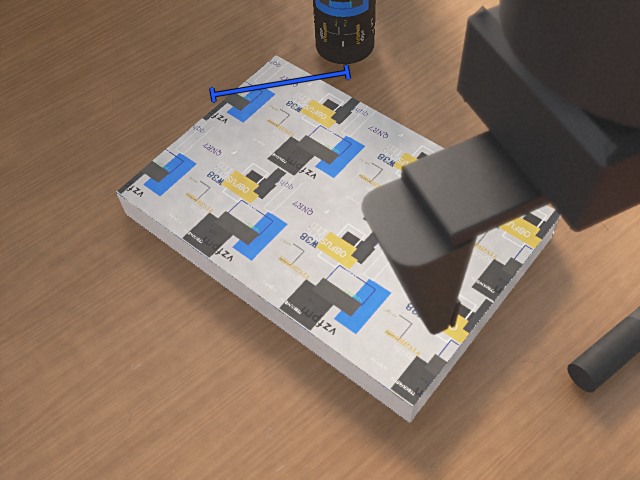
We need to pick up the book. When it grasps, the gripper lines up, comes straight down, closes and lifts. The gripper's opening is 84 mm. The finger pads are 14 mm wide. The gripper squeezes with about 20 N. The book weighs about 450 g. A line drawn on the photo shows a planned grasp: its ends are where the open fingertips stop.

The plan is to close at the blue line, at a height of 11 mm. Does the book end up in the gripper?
No.
